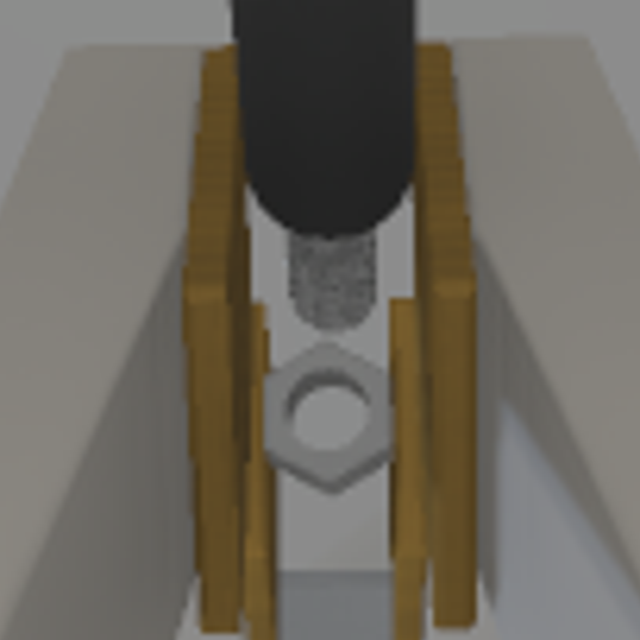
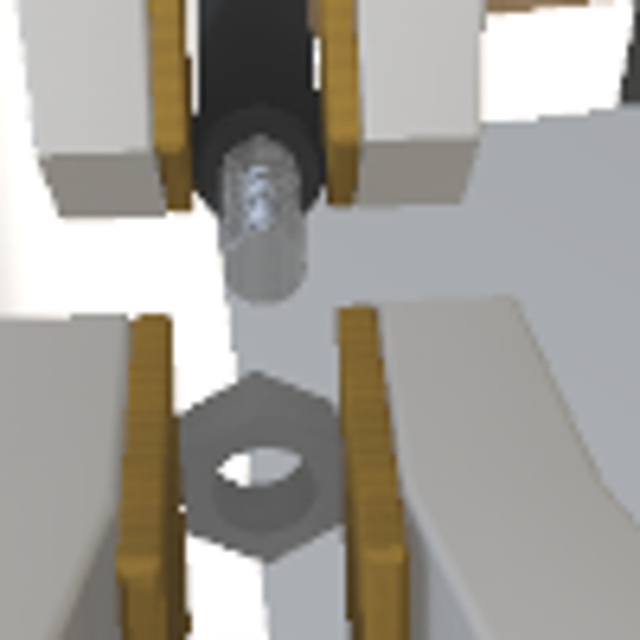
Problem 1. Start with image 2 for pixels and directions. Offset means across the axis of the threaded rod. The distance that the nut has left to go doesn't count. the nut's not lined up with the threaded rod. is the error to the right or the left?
to the left
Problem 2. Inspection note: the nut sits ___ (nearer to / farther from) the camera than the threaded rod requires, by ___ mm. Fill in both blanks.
Farther from, 1.5 mm
